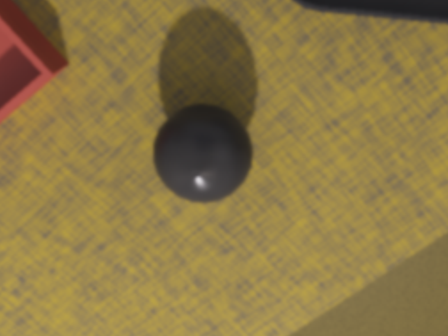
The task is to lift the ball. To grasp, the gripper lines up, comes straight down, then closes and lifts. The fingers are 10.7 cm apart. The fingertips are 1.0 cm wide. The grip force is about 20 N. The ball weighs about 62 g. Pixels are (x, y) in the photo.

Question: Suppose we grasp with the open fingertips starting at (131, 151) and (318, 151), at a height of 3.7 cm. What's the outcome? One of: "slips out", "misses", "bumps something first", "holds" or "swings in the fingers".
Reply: holds
